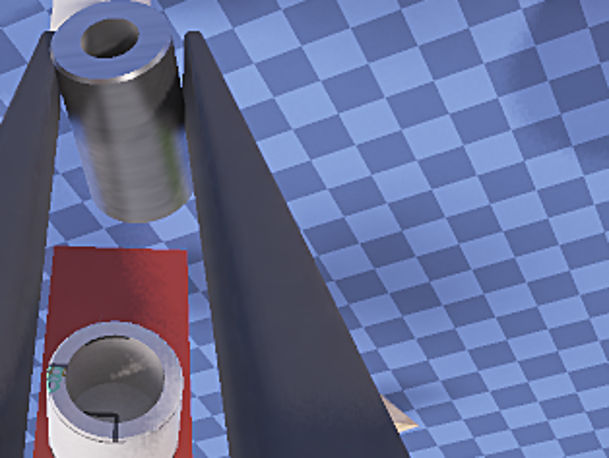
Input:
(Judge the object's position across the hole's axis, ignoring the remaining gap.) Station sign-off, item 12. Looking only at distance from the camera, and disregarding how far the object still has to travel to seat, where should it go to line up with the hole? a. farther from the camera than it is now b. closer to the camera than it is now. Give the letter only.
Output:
b
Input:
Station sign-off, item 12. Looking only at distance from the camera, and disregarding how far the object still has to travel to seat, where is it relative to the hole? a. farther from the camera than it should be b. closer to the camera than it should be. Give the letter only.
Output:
a
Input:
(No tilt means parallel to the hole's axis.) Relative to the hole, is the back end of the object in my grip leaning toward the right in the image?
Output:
No
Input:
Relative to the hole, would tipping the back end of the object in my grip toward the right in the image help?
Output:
Yes
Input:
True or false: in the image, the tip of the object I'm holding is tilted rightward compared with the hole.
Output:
True
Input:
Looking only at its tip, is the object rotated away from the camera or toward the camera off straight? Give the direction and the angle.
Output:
Away from the camera, 3°
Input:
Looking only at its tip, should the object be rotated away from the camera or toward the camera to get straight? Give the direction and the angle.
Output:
Toward the camera, 3°
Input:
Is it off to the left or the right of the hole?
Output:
right
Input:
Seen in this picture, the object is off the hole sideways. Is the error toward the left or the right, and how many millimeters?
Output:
Toward the right, 3.5 mm
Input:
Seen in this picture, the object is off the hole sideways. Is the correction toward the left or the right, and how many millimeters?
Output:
Toward the left, 3.5 mm
